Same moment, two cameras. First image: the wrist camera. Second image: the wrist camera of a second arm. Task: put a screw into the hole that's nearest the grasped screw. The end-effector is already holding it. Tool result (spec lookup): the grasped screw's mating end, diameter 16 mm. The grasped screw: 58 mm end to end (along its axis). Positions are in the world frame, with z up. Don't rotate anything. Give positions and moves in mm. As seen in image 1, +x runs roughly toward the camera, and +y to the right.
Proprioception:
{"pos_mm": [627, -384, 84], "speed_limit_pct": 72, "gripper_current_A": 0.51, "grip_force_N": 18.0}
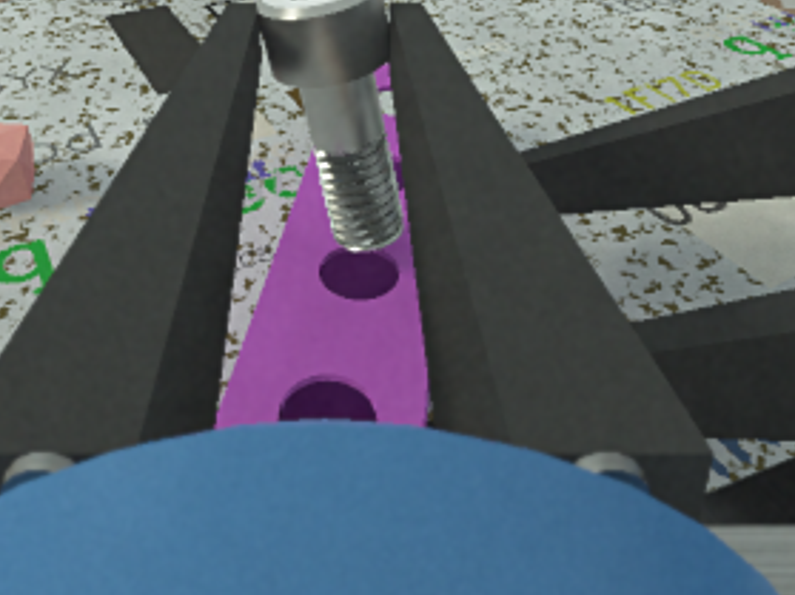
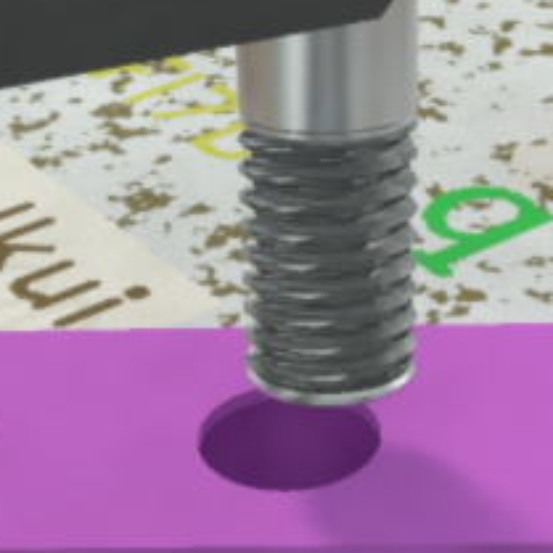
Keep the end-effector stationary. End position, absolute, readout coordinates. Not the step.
[627, -384, 84]

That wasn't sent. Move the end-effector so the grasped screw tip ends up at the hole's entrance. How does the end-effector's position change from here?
[4, -3, -8]
